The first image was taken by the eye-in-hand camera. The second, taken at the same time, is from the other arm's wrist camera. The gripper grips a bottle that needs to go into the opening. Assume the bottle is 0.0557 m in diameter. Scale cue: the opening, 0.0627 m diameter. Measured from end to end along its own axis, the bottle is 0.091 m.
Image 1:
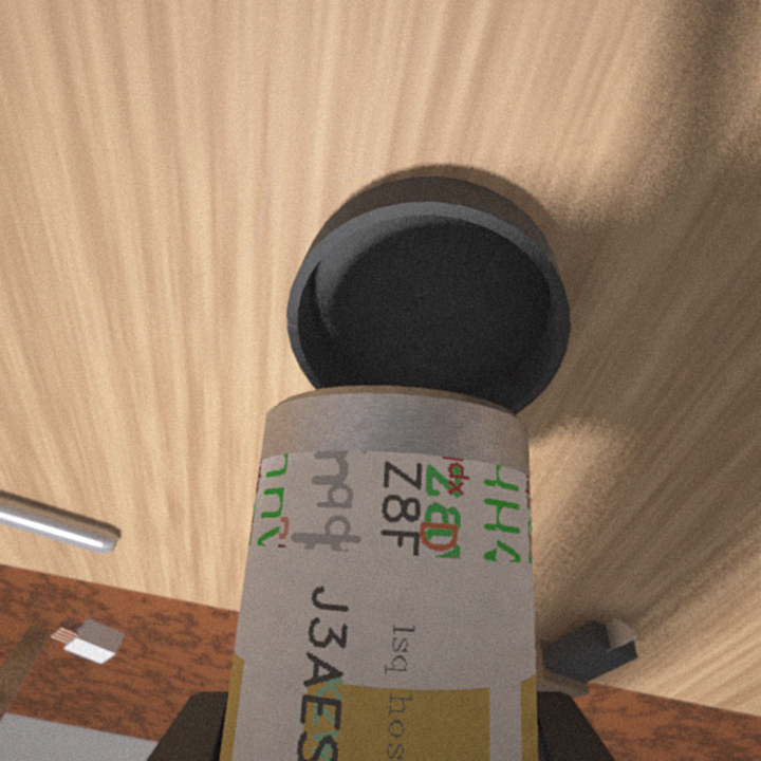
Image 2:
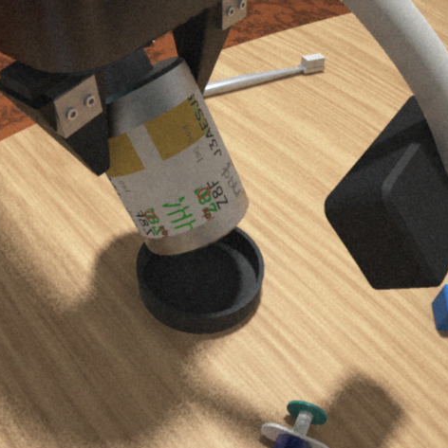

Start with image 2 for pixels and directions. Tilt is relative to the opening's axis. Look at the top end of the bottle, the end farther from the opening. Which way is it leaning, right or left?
Left
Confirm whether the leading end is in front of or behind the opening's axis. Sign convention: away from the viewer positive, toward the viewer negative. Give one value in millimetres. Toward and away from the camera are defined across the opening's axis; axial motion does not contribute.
7
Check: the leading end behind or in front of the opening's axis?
behind
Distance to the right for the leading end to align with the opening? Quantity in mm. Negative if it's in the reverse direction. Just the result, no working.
2
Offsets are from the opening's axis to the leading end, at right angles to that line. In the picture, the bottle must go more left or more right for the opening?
More right
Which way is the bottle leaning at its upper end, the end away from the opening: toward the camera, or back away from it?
Back away from it
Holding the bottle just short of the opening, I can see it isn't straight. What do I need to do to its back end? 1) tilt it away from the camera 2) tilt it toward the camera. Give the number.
2
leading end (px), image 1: [396, 422]
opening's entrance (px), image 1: [423, 339]
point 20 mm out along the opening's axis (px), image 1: [419, 393]
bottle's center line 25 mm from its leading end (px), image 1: [389, 541]
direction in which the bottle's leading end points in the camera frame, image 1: [0.06, -0.95, 0.31]
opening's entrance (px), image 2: [200, 263]
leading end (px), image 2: [198, 223]
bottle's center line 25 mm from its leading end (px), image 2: [177, 181]
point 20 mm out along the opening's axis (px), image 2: [201, 238]
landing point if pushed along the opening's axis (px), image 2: [197, 252]
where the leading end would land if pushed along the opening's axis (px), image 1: [404, 358]
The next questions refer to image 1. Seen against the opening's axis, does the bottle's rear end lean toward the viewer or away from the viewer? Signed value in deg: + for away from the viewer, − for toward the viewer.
32
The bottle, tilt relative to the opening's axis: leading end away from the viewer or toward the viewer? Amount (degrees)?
32° toward
